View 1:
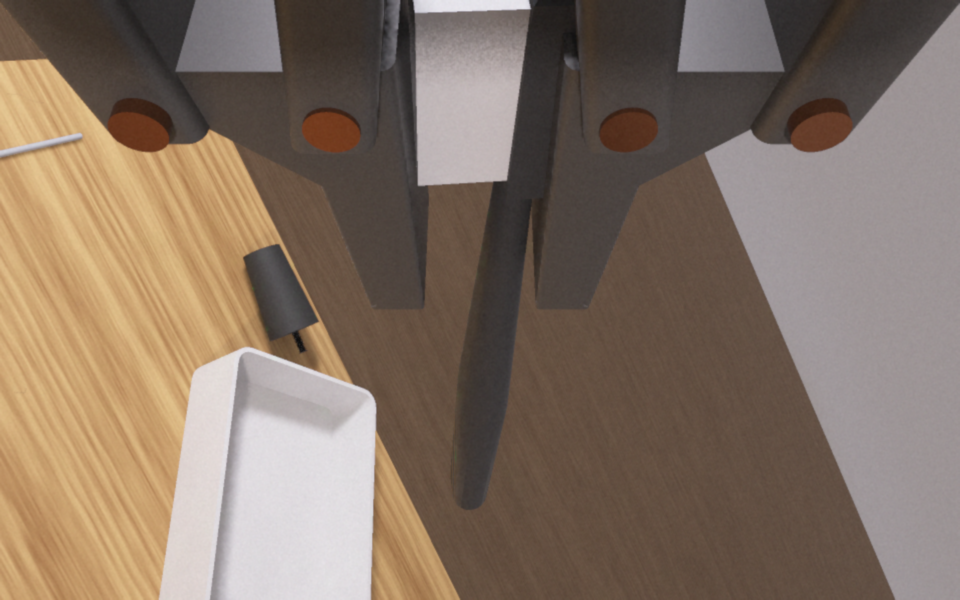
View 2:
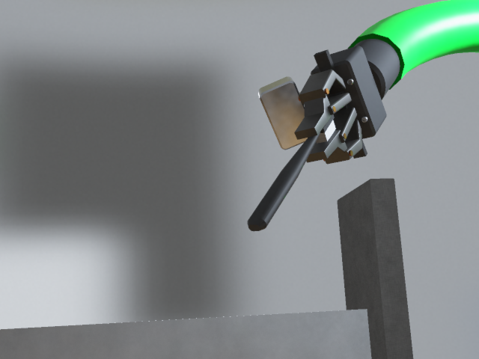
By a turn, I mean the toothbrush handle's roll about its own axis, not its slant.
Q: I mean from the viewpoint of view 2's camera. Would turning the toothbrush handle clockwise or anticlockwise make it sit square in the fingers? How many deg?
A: 7° anticlockwise
